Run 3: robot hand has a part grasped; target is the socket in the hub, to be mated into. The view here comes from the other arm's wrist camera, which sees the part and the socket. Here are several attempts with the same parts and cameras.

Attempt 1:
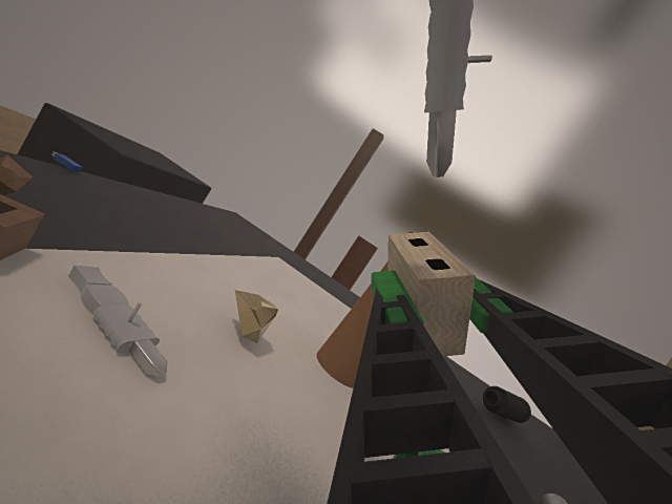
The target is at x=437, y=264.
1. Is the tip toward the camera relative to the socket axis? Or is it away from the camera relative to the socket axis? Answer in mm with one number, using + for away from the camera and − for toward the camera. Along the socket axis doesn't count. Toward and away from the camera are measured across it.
+3.3

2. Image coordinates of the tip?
x=437, y=176

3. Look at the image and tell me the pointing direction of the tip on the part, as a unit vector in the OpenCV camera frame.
[0.06, 0.92, 0.39]

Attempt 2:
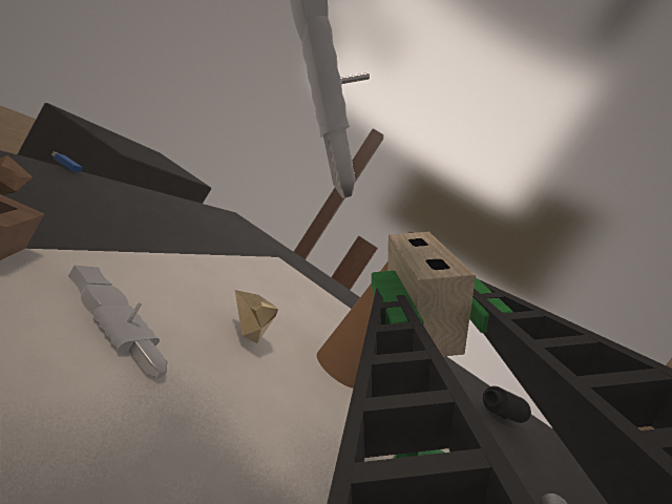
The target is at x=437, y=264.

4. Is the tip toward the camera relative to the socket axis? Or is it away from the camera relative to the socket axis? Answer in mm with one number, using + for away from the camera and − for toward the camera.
-8.4

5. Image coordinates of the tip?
x=346, y=196

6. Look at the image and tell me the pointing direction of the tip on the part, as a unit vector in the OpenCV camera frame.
[0.21, 0.94, 0.27]

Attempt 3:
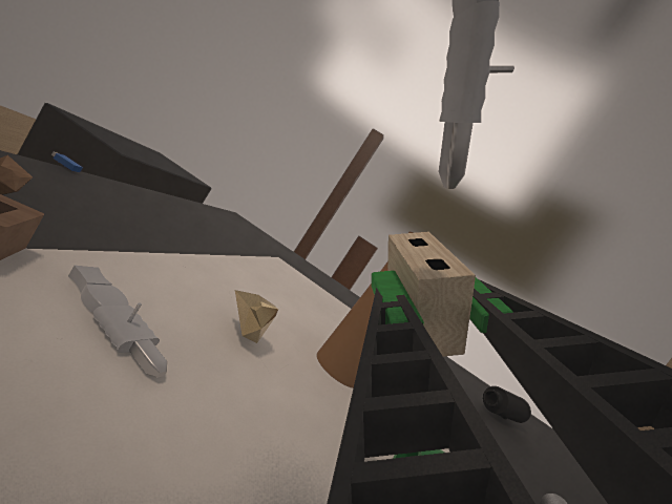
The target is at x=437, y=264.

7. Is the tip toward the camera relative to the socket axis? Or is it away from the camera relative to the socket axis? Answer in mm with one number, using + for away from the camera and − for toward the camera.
+0.7

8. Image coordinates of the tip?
x=449, y=187

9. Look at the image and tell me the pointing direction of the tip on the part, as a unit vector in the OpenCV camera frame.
[0.01, 0.91, 0.42]

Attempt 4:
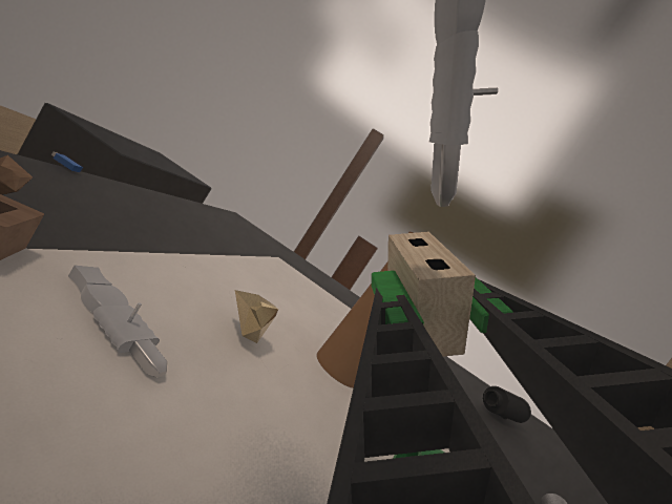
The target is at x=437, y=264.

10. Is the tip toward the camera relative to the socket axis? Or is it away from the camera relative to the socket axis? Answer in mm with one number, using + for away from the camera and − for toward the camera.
0.0

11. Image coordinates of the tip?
x=442, y=205

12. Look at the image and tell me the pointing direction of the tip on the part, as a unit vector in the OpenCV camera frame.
[0.06, 0.92, 0.39]
